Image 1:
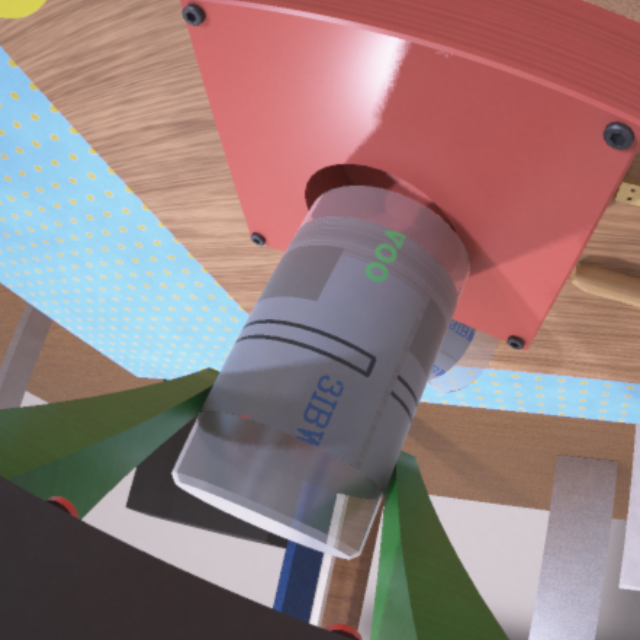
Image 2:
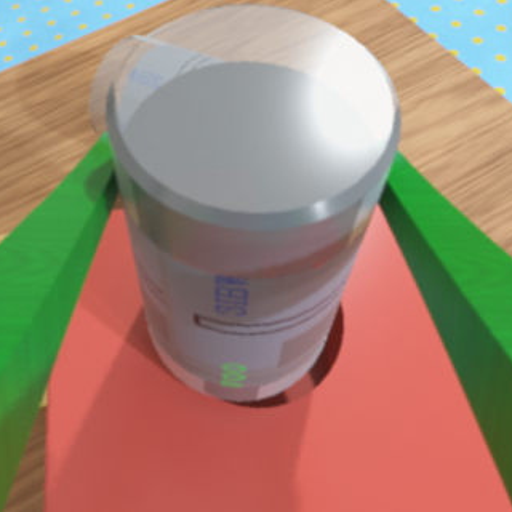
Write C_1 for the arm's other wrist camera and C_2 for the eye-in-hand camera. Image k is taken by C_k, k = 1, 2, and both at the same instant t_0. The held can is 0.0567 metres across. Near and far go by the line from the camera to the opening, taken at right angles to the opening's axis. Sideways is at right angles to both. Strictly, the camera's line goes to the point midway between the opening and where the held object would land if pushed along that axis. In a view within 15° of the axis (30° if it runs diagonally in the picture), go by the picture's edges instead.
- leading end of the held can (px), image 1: [389, 242]
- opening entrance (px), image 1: [380, 226]
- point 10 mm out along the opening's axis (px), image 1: [367, 248]
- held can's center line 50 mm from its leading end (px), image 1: [328, 370]
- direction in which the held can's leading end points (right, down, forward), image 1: [0.34, -0.89, 0.31]
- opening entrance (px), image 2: [254, 309]
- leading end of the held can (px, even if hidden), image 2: [238, 304]
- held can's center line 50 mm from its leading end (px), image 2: [244, 222]
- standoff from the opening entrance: 4.2 mm
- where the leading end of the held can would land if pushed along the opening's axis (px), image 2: [236, 310]
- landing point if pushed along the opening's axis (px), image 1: [395, 233]
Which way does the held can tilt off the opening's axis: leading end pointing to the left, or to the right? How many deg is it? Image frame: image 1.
left, 3°
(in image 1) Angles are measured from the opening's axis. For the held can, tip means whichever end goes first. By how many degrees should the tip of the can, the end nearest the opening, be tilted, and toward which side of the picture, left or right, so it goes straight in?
3° to the right
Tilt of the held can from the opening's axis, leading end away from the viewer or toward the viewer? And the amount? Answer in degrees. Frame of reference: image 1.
away, 2°
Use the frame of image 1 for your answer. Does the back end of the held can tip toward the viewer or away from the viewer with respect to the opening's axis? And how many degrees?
toward, 2°
